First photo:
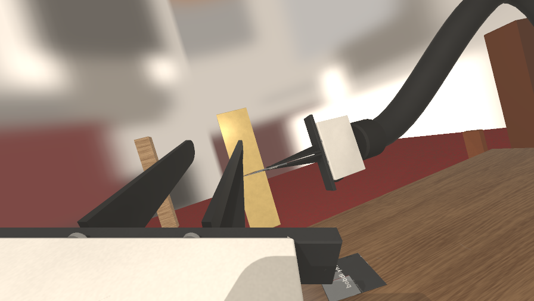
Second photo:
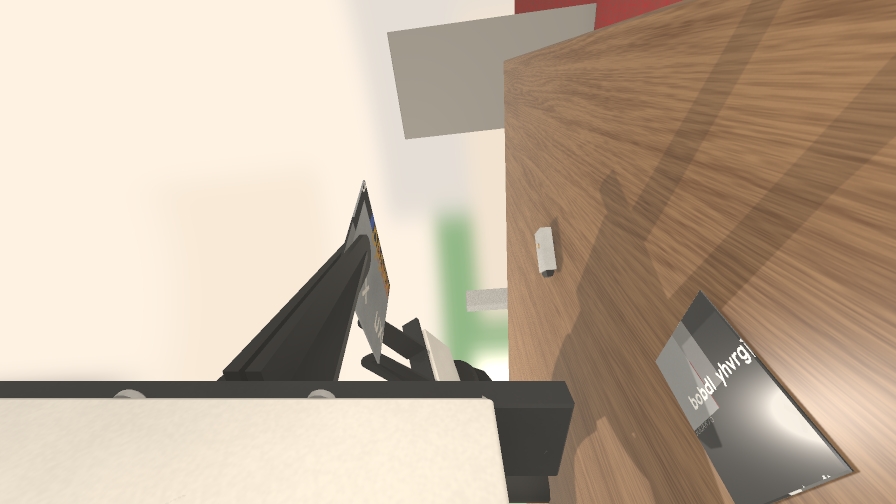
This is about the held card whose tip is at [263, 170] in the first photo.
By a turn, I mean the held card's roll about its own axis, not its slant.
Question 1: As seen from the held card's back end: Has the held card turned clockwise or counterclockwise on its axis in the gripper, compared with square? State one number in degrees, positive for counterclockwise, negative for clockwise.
1
